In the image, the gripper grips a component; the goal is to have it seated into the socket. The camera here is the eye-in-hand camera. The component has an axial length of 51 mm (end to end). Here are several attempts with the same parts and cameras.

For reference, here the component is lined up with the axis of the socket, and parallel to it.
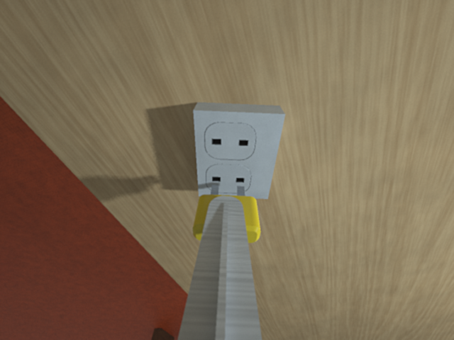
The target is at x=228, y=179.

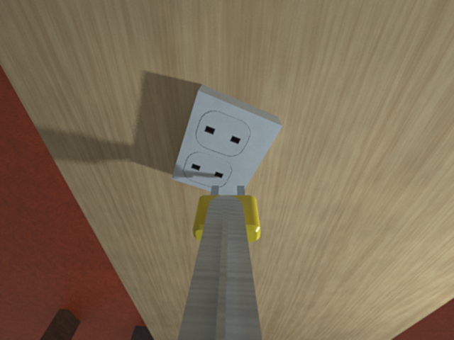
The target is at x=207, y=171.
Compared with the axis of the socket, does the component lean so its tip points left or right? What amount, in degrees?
0°

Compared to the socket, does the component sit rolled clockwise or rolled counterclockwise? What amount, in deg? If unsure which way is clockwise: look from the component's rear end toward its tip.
Counterclockwise, 23°

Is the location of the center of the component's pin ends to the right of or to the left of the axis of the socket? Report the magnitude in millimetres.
Right, 19.8 mm

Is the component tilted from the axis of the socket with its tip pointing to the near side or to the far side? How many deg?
0°
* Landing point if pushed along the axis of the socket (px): x=228, y=178

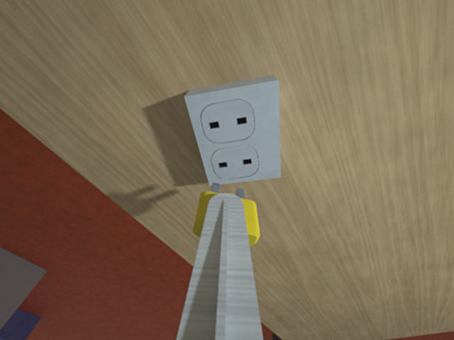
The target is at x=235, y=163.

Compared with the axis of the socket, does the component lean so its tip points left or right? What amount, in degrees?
0°

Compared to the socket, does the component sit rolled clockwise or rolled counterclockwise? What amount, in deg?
Clockwise, 25°

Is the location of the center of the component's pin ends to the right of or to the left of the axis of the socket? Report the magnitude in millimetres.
Left, 6.0 mm

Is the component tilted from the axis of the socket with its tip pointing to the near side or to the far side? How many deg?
0°
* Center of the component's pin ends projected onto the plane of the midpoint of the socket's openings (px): x=228, y=177

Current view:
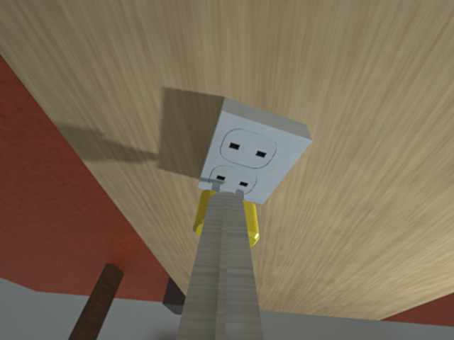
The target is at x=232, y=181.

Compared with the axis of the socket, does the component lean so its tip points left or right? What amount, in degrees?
Left, 3°

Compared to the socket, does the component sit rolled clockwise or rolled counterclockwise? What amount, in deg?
Clockwise, 3°

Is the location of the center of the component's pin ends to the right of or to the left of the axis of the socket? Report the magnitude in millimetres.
Left, 3.4 mm

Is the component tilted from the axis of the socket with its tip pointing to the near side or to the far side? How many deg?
Far side, 10°
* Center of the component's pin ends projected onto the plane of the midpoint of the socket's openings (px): x=228, y=180

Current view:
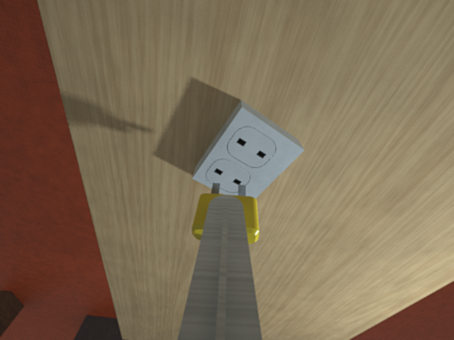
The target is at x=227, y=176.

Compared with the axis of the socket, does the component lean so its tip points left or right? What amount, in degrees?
Right, 2°

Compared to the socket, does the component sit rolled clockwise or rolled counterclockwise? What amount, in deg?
Counterclockwise, 31°

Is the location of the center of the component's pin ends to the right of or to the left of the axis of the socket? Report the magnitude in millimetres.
Right, 1.4 mm

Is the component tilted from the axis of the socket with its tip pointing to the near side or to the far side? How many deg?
Near side, 3°
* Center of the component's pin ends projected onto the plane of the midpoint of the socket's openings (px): x=229, y=171

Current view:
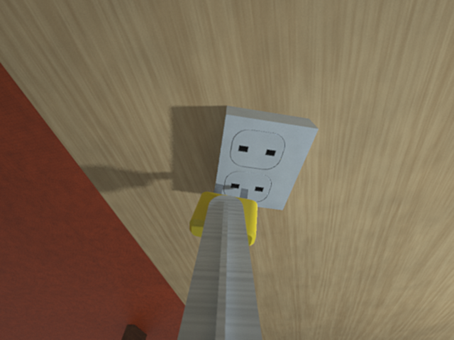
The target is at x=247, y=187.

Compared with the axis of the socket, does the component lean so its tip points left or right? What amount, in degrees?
Right, 8°

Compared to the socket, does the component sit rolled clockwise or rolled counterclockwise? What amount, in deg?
Counterclockwise, 3°

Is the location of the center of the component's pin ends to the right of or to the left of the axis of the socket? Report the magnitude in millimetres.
Left, 13.3 mm

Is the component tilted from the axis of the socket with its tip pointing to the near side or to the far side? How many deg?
Far side, 2°
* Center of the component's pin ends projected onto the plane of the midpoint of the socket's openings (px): x=232, y=185

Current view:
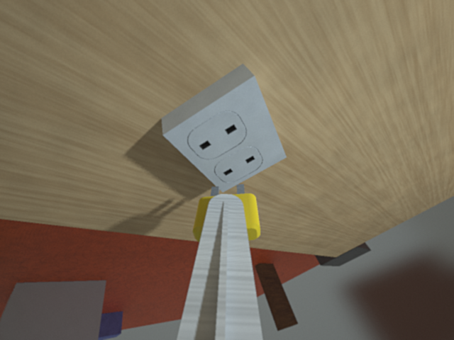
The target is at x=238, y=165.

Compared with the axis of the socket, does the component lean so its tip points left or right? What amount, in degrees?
Right, 13°

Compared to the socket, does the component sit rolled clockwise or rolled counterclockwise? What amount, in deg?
Clockwise, 21°

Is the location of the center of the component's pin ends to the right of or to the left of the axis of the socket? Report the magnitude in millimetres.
Left, 15.6 mm

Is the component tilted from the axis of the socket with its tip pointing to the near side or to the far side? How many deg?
Far side, 16°
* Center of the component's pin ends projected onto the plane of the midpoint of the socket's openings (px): x=225, y=179

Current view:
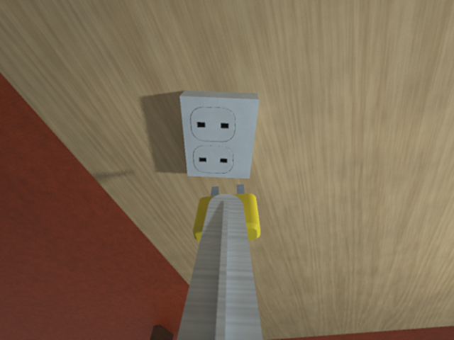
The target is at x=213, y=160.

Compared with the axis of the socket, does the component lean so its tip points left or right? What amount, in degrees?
0°

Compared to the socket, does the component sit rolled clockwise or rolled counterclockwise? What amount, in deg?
Counterclockwise, 9°

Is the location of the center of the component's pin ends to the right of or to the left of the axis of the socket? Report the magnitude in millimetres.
Right, 16.5 mm

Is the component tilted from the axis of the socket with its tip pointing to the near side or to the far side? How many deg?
0°
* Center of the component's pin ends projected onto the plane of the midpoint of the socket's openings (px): x=228, y=162
